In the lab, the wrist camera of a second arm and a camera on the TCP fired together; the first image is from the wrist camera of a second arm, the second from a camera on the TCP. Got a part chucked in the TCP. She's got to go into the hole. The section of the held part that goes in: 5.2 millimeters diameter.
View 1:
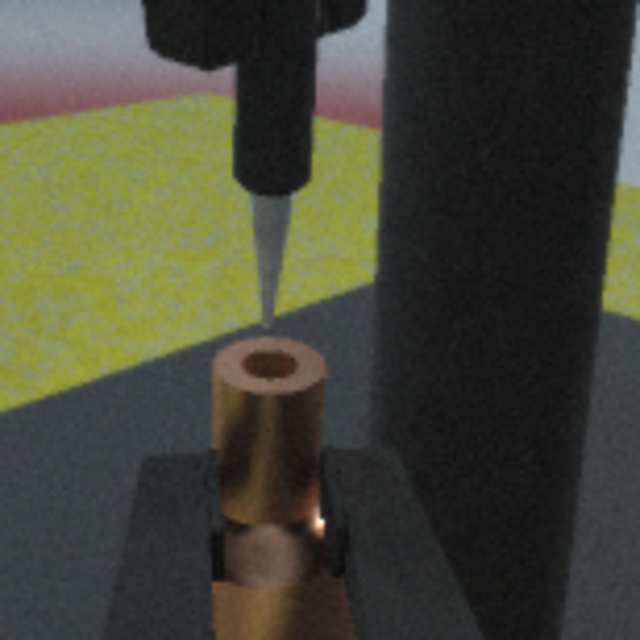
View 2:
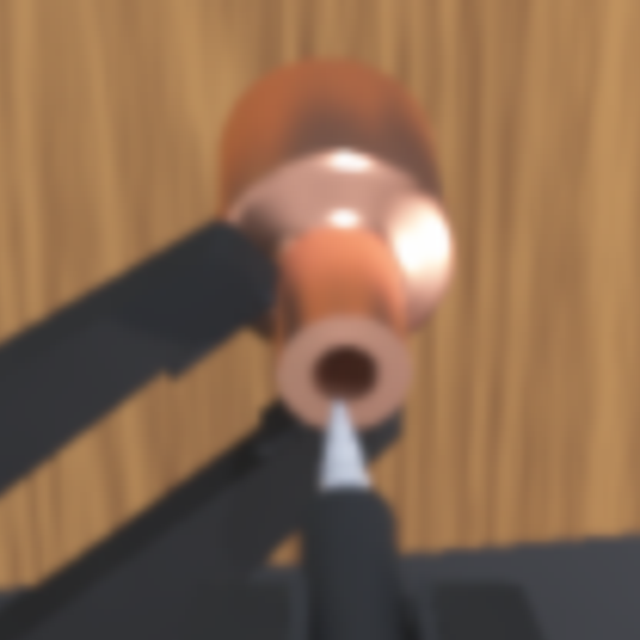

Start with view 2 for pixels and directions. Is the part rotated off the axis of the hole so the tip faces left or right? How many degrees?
0.0 degrees
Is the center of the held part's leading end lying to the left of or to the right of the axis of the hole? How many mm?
1 mm left
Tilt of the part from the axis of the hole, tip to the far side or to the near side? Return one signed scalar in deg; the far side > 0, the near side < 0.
0.0
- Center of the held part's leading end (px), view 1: (267, 325)
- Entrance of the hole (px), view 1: (269, 364)
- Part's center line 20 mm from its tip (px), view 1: (272, 158)
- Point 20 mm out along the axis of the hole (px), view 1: (275, 203)
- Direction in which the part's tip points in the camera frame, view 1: [-0.05, 0.89, 0.45]
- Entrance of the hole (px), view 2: (345, 374)
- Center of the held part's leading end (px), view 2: (338, 407)
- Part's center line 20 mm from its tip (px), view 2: (348, 537)
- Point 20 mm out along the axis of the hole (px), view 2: (355, 497)
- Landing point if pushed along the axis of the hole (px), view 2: (335, 375)
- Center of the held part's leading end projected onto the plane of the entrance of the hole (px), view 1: (266, 368)
